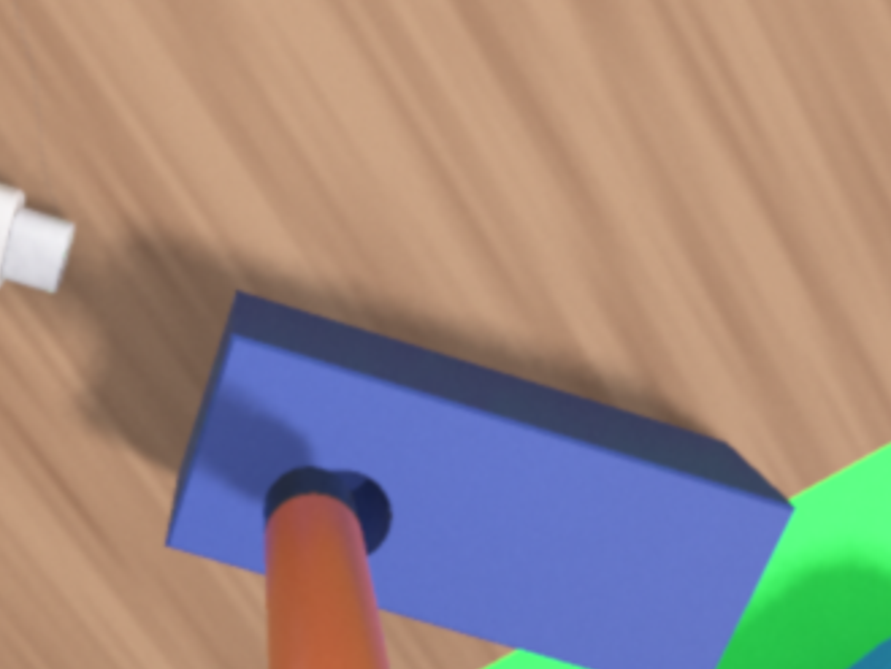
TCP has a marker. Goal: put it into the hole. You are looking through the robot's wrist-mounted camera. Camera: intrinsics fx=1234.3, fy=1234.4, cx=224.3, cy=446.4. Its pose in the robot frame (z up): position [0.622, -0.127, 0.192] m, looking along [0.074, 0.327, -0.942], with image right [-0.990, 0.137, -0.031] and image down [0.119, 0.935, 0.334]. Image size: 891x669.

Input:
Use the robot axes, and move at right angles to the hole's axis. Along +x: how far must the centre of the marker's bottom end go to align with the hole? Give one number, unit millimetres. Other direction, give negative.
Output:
-4
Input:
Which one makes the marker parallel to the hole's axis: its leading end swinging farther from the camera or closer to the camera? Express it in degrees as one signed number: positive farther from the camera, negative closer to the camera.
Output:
-1
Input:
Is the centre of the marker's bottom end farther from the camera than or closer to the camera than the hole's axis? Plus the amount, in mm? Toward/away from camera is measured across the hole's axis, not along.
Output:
closer, 5 mm
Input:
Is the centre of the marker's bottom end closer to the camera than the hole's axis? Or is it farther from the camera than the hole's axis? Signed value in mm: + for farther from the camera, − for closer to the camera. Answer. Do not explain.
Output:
-5
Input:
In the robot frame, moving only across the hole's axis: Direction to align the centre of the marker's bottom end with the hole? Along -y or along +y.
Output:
+y
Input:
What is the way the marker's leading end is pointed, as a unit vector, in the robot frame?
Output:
[0.01, 0.01, -1.00]
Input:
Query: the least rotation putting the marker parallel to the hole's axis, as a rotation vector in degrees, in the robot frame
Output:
[-1, 1, 0]
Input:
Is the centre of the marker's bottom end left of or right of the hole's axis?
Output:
left
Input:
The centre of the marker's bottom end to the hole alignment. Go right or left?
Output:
right
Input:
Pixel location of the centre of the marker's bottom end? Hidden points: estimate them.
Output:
(308, 506)
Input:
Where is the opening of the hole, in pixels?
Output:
(341, 517)
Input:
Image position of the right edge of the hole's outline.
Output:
(392, 511)
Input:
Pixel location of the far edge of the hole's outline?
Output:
(346, 563)
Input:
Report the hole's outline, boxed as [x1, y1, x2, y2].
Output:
[290, 469, 392, 563]
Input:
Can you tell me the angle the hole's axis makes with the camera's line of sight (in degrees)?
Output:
23°
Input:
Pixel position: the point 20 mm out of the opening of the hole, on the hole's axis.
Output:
(350, 577)
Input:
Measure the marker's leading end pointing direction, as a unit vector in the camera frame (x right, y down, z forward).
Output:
[0.02, -0.32, 0.95]
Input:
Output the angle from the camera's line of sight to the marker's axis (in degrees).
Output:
22°
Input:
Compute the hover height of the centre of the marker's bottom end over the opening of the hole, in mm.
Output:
8 mm
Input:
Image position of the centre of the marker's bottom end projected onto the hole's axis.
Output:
(344, 539)
